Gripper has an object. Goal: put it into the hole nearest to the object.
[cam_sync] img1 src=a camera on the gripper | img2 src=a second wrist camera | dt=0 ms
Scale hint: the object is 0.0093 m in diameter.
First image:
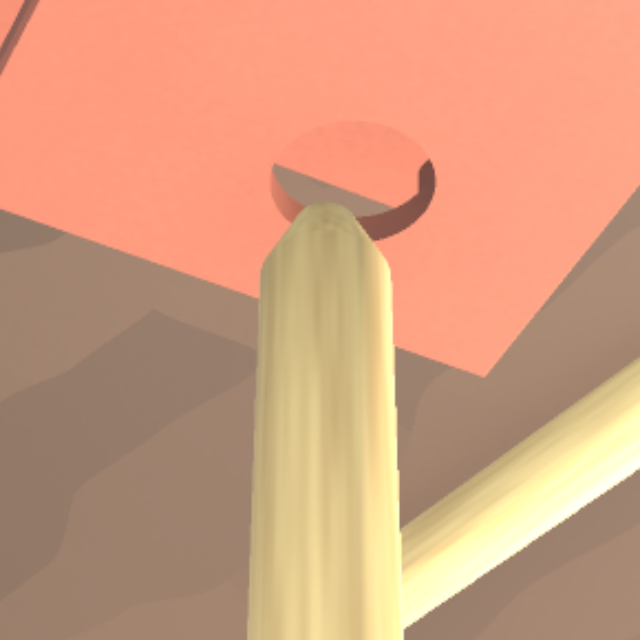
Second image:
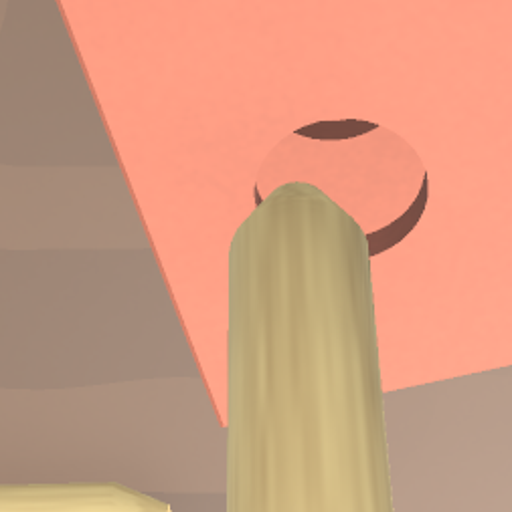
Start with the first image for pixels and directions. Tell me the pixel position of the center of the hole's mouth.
(352, 183)
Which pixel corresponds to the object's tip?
(325, 224)
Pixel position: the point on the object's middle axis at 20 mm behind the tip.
(325, 436)
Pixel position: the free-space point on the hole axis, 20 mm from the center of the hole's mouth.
(355, 391)
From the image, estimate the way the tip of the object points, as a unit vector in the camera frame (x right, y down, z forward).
[0.00, -0.62, 0.78]
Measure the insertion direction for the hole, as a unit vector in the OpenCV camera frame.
[0.00, -0.62, 0.78]
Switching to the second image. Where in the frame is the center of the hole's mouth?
(341, 192)
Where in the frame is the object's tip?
(296, 208)
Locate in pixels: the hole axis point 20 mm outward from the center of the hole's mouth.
(355, 377)
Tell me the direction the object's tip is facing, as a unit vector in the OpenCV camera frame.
[-0.02, -0.57, 0.82]
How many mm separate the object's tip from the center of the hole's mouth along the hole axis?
1.7 mm
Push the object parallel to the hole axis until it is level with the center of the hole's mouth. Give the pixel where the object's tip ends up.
(296, 193)
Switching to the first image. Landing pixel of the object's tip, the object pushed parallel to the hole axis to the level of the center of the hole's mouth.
(325, 207)
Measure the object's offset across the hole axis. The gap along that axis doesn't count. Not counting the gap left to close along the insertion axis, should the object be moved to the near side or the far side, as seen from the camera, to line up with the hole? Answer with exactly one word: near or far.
near
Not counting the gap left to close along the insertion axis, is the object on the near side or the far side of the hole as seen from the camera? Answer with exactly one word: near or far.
far
